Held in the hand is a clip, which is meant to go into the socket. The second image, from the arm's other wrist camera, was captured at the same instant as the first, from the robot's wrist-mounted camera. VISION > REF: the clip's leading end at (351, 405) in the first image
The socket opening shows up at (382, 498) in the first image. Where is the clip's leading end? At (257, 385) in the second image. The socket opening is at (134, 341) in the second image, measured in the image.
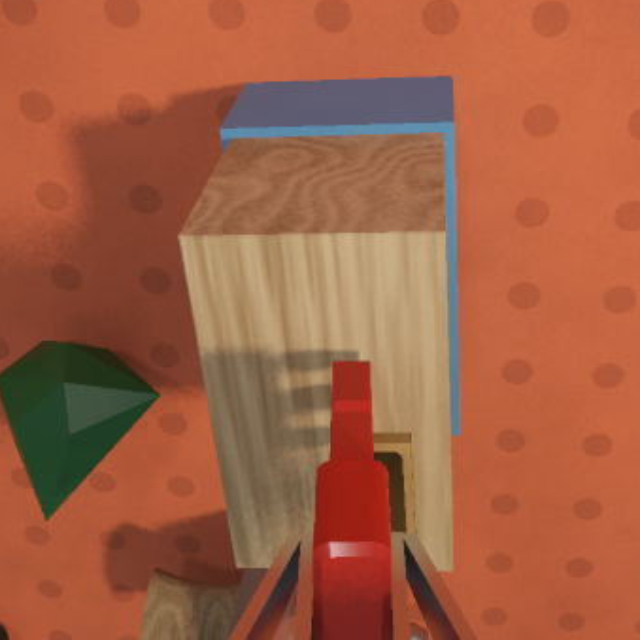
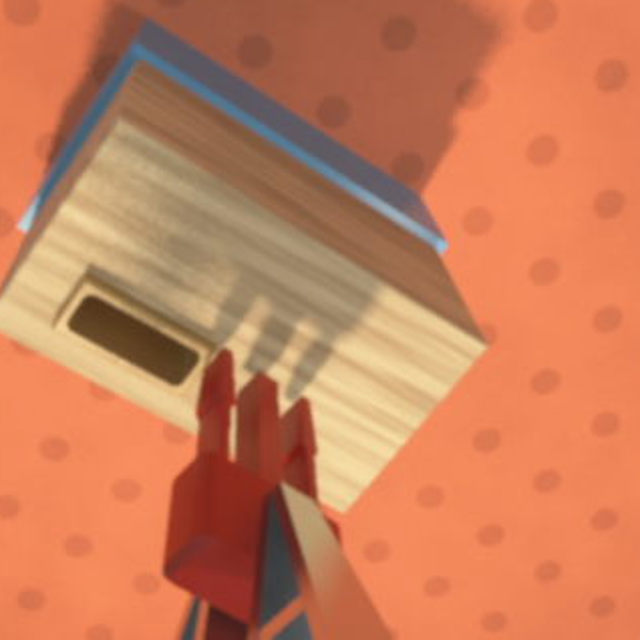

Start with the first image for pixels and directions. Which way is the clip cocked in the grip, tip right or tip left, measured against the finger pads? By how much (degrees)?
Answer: 0°
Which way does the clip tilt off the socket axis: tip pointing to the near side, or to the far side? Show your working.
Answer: If it were straight, the clip would be seen about 41° from end-on
It's seen about 39° from end-on
Its tail end leans 41 - 39 = 2° to the near side, so its tip points to the far side
Answer: Far side
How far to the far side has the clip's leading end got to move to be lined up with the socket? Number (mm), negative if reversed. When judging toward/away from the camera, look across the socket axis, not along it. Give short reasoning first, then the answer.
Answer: The first image: tip at (351, 405), socket at (382, 498)
The second image: tip at (257, 385), socket at (134, 341)
Let g be the gap along the axis, d the offset away from the first image's camera, and s the offset to the right in the first image
s ≈ -6.1 mm
In the first image it looks -12.3 mm out along the axis: 0.72 g + 0.7 d + 0.02 s = -12.3
In the second image it looks 3.8 mm out along the axis: 0.53 g - 0.44 d + 0.73 s = 3.8
Solving: g = 0.6 mm, d = -18.0 mm
Answer: +18.0
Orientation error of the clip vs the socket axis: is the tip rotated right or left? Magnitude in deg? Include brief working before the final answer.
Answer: Tip at (351, 405)
30 mm back along its center line: (352, 576)
If it were straight, that would be at (328, 580)
The difference has a component of 23.4 px right
At about 8.73 px/mm, that's 23.4 / 8.73 = 2.7 mm
Its tail end leans asin(2.7 / 30) = 5° that way, so its tip points left
Answer: 5° left
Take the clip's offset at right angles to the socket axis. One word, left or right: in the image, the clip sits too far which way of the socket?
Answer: left
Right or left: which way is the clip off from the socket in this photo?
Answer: It's off to the left.
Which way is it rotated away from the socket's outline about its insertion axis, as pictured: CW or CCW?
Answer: CW
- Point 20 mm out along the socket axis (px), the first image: (374, 612)
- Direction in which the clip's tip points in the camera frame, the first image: [-0.02, -0.42, 0.91]
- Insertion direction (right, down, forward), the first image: [0.07, -0.44, 0.90]
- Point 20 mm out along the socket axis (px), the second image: (119, 430)
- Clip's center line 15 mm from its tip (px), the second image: (257, 461)
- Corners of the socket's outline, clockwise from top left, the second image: (87, 290), (204, 355), (178, 389), (62, 327)
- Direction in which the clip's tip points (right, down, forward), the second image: [-0.02, -0.42, 0.91]
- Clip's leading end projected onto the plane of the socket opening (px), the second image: (257, 383)
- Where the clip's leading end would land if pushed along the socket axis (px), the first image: (352, 403)
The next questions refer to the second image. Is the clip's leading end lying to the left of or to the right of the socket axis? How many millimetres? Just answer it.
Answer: 17.8 mm right
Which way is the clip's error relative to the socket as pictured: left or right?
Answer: Right
